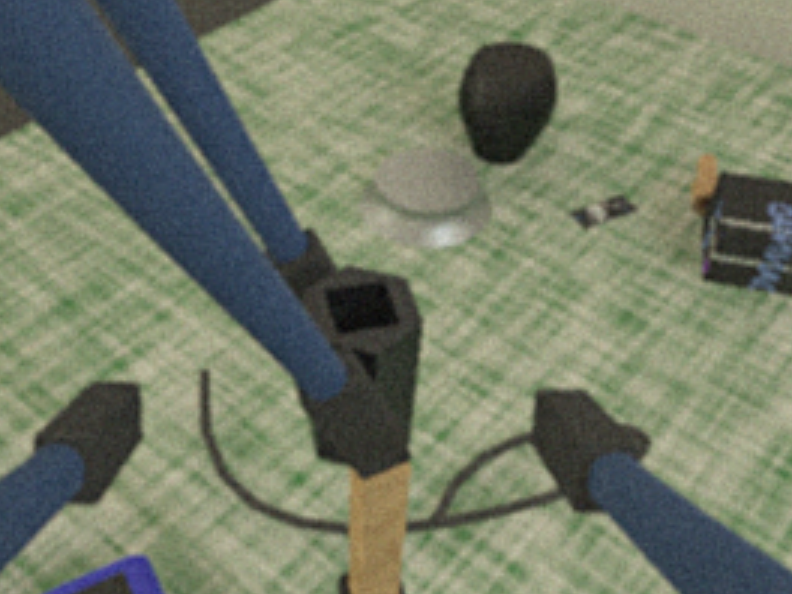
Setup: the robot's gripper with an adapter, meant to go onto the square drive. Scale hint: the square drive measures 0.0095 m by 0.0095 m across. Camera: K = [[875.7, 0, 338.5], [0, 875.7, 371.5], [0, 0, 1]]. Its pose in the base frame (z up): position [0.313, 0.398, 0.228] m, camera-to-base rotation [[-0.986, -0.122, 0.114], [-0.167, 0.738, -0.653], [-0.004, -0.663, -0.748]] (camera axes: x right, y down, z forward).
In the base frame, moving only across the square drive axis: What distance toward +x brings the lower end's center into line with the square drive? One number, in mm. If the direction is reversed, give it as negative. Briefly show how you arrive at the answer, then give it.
Move to the right ≈ 4.3 mm, along [-0.99, -0.12, 0.00]
Move away from the viewer ≈ 1.4 mm, along [0.12, -0.99, 0.00]
x: 4.3 × -0.99 + 1.4 × 0.12 = -4.1 mm
Answer: -4.1

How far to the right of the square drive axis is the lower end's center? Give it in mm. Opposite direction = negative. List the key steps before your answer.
Lower end at (357, 429), square drive at (380, 456)
Gap along the axis ≈ 9.6 mm
Pushed straight on, it lands at (356, 461)
Its miss has a component of 23.2 px to the left
Scale that way ≈ 5.37 px/mm
Offset = 23.2 / 5.37 = 4.3 mm
Answer: -4.3

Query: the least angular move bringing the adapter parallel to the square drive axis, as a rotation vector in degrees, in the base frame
[1, 1, 0]

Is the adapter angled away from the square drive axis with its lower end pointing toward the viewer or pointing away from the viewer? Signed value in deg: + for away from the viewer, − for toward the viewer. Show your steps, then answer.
Lower end at (357, 429)
30 mm back along its center line: (361, 311)
If it were straight, that would be at (359, 308)
The difference has a component of 2.1 px toward the viewer
At about 4.61 px/mm, that's 2.1 / 4.61 = 0.5 mm
Its top leans asin(0.5 / 30) = 1° that way, so its lower end points away from the viewer
Answer: 1

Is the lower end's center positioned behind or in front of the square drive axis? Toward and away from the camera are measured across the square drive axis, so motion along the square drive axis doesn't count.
in front

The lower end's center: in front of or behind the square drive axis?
in front

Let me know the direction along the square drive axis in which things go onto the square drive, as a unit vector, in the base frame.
[0.00, 0.00, -1.00]

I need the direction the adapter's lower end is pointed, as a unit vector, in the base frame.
[0.01, -0.01, -1.00]

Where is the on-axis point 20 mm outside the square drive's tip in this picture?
(383, 386)

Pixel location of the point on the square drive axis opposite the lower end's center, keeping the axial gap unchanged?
(381, 424)
